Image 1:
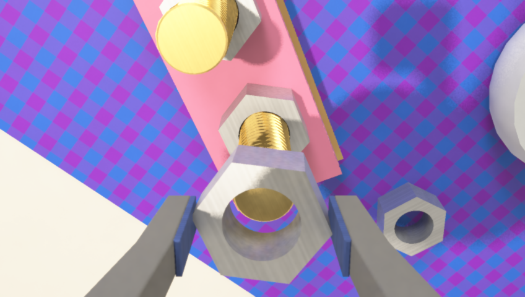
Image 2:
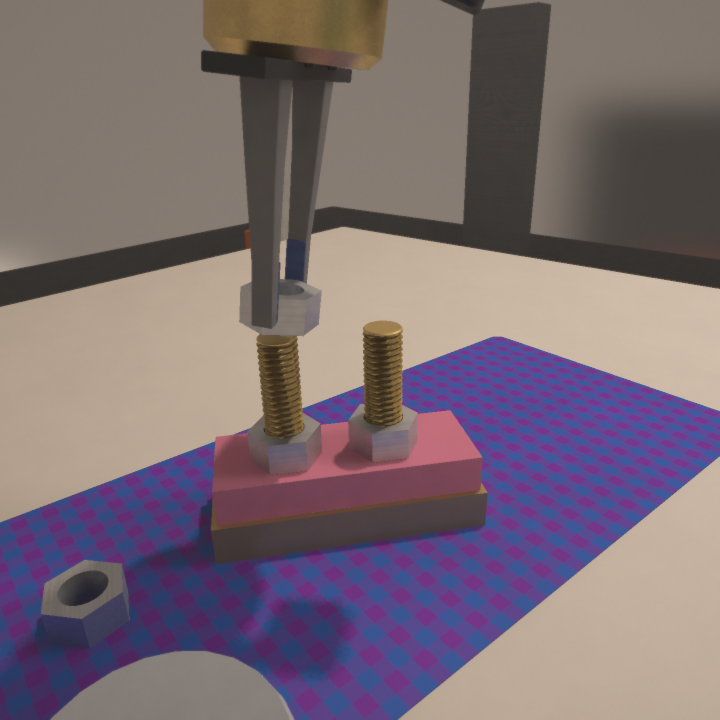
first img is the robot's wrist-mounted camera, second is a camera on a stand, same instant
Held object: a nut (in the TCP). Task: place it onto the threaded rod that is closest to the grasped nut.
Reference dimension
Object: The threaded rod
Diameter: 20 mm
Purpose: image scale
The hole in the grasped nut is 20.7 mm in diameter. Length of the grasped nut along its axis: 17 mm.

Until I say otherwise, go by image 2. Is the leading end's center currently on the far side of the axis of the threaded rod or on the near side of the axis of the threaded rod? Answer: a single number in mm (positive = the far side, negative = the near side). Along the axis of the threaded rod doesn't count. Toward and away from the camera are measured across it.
-0.8
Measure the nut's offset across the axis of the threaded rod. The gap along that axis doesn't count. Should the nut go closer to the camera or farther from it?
Farther
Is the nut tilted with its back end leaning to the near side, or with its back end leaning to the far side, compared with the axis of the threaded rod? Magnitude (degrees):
0 degrees
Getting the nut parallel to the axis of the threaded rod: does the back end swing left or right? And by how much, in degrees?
8 degrees left
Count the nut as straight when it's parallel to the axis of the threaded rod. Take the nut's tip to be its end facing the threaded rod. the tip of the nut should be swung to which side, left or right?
right
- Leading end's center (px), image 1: (264, 200)
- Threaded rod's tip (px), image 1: (264, 195)
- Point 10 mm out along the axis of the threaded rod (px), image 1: (264, 212)
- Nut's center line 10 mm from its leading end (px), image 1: (262, 214)
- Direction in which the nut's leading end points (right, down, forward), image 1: [0.05, -0.28, 0.96]
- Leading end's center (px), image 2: (279, 323)
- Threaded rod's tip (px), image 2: (276, 336)
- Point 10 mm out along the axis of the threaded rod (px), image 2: (274, 316)
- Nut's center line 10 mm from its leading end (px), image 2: (280, 303)
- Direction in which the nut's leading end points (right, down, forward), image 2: [-0.11, 0.92, 0.38]
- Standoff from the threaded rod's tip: 6.5 mm
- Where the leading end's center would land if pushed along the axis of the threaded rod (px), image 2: (280, 336)
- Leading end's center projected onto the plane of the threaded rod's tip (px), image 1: (264, 190)
